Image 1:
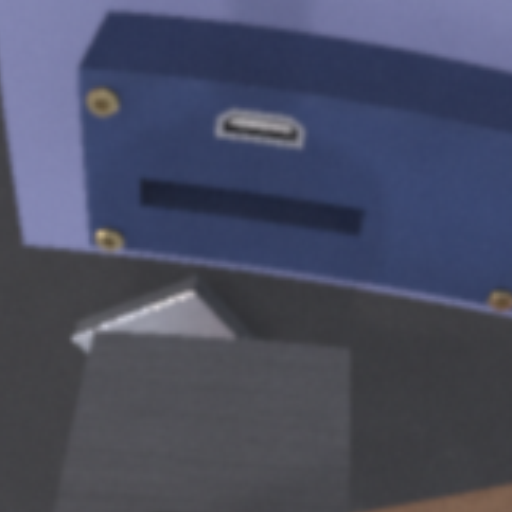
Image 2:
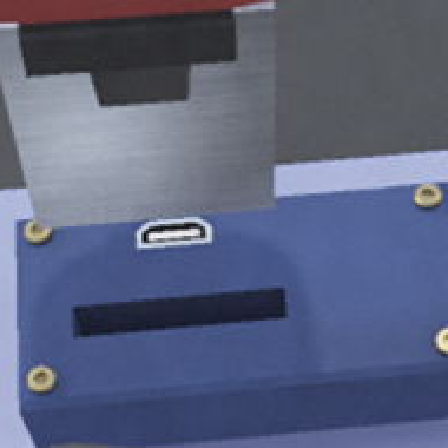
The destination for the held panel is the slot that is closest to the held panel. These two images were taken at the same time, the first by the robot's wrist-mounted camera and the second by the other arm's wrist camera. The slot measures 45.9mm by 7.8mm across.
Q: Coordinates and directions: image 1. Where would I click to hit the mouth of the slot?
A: [251, 206]
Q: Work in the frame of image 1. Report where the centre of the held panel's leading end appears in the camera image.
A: [221, 349]
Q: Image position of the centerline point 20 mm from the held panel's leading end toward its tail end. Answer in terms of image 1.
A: [210, 442]
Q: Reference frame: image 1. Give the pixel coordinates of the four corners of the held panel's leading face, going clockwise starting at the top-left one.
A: [94, 328], [350, 347], [345, 371], [97, 353]
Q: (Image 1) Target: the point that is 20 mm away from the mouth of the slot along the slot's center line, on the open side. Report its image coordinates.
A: [236, 275]
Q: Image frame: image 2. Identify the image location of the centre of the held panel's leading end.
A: [155, 205]
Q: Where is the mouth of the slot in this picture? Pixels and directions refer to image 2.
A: [179, 312]
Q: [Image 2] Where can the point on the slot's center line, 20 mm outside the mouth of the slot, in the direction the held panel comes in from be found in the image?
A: [168, 260]
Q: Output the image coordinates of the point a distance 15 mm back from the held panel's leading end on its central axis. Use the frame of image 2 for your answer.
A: [149, 153]
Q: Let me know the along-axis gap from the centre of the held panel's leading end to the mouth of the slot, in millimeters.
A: 38.2
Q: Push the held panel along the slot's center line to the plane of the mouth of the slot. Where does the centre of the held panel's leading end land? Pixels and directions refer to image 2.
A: [178, 311]
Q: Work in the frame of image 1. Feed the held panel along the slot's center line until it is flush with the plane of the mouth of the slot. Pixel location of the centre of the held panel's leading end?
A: [250, 205]
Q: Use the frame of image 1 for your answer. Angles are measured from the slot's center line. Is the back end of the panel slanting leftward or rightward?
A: It slants rightward.
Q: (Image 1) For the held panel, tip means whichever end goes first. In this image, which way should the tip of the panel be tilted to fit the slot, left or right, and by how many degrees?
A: Right, 3 degrees
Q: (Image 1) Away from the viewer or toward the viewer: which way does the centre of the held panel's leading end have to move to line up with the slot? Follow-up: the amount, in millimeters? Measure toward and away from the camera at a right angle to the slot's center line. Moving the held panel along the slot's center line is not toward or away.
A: 0.3 mm away
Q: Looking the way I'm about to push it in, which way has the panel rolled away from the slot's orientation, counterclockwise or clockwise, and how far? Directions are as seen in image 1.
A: Counterclockwise, 2°.
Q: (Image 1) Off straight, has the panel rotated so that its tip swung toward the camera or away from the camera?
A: Away from the camera
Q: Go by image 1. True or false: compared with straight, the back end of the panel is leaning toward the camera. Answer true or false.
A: true
